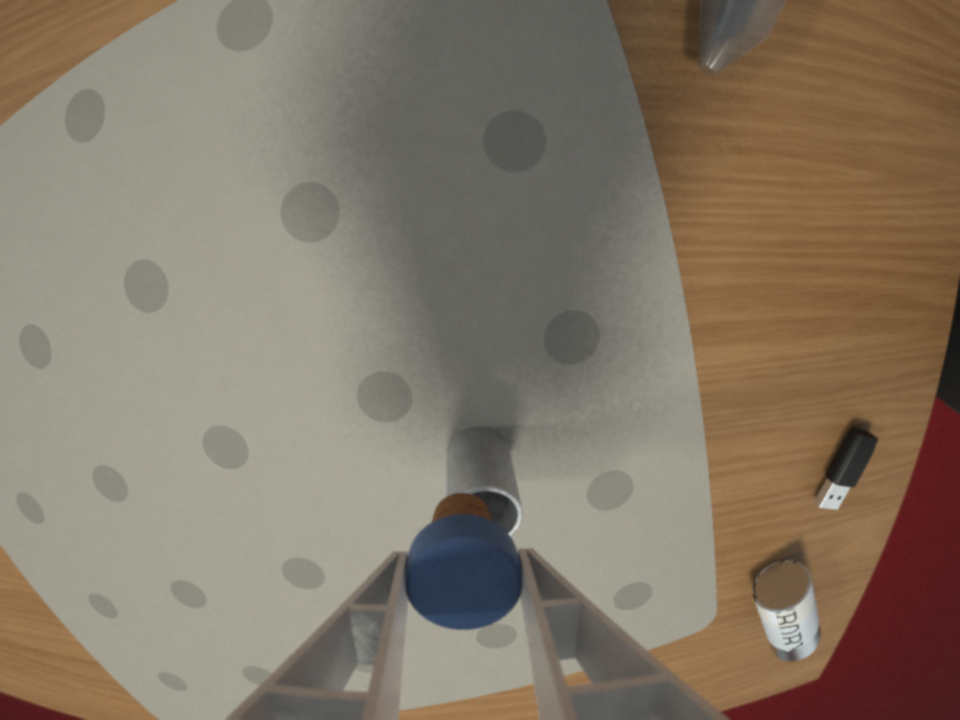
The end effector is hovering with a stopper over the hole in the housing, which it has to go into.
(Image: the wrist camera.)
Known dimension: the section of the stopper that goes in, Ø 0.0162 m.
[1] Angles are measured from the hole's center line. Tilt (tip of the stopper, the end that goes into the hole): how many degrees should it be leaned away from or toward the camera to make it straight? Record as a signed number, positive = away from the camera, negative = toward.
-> -9.8°

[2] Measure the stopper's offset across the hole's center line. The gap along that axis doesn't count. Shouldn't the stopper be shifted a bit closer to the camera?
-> No

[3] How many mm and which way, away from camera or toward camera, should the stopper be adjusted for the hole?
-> 7.0 mm away from the camera.

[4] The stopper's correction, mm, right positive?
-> 5.8 mm

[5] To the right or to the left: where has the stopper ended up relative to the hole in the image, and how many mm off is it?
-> To the left, 5.8 mm
